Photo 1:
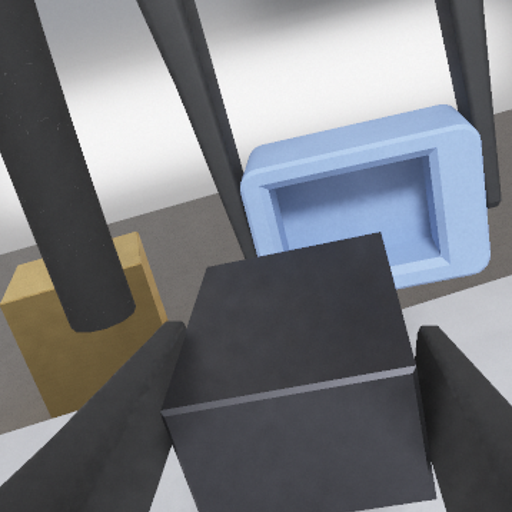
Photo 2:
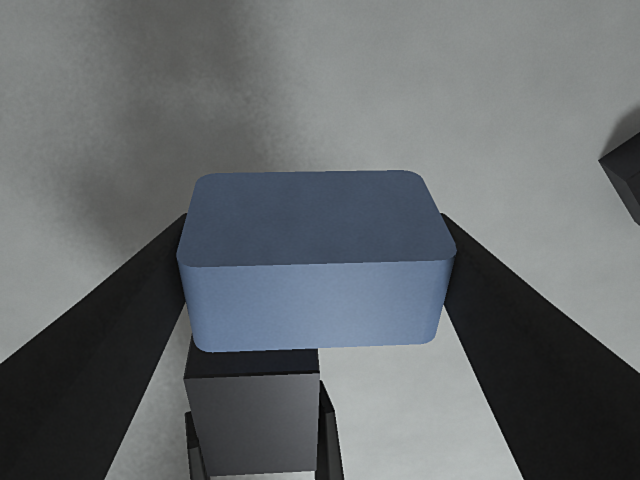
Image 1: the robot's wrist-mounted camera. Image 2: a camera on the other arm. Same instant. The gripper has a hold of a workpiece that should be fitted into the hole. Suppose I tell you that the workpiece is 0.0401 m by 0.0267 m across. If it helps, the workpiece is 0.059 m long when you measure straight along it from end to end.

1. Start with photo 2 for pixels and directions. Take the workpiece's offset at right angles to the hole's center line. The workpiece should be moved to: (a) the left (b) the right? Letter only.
b
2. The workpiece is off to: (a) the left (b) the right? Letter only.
a
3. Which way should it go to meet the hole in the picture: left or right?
Right
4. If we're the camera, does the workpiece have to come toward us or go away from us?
toward us
